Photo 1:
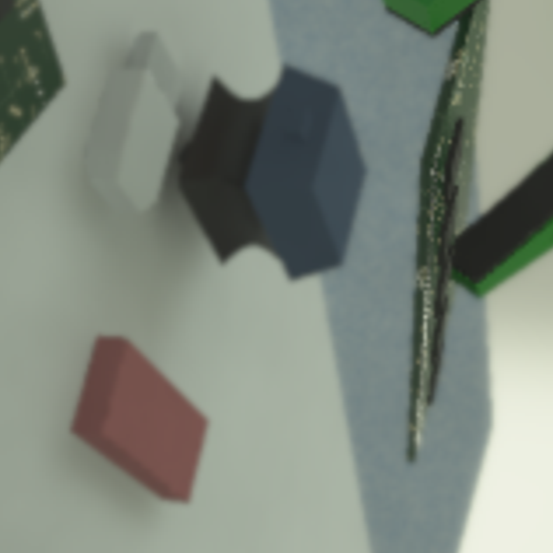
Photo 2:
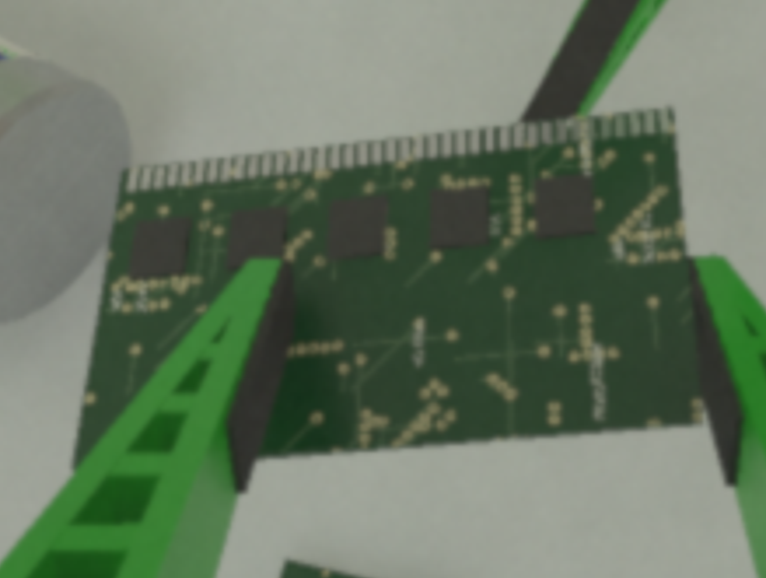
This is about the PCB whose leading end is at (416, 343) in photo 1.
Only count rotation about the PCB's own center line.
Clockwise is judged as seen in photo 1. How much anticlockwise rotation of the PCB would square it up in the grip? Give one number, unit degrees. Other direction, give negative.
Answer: +10
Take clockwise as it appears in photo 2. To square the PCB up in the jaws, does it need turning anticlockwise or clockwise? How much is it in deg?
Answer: 10° clockwise
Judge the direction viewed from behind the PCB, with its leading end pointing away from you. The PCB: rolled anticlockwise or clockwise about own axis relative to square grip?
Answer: anticlockwise
